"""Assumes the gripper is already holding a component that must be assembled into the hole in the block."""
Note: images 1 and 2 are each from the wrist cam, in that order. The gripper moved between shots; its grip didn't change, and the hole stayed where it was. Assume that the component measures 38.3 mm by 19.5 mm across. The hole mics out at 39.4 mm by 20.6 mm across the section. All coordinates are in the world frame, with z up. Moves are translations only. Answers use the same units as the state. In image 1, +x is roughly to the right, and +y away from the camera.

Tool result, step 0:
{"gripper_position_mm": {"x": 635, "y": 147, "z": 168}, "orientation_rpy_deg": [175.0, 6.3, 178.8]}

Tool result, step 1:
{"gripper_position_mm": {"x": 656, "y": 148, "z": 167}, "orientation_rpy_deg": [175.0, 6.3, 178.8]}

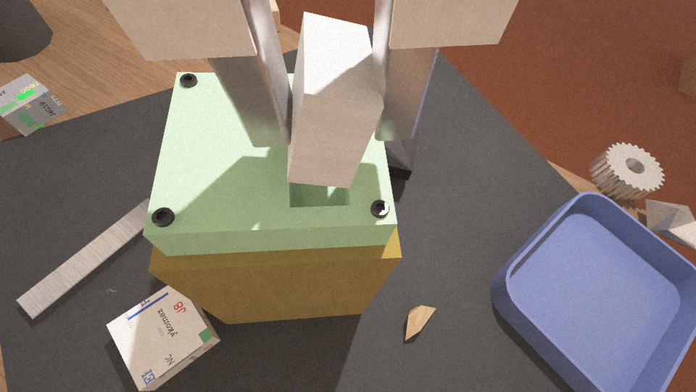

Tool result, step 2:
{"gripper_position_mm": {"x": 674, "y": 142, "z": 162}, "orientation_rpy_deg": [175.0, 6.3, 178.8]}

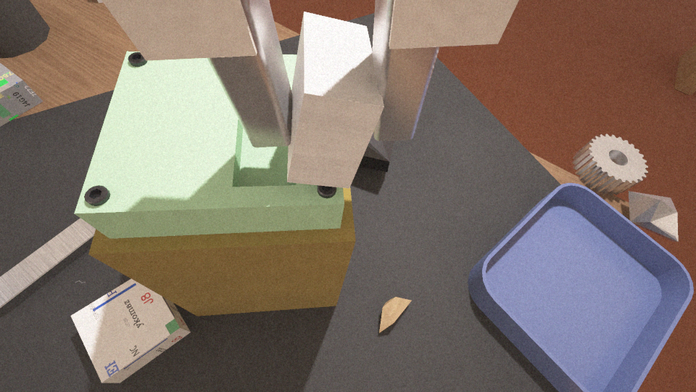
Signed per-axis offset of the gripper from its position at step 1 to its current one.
{"x": 18, "y": -6, "z": -5}
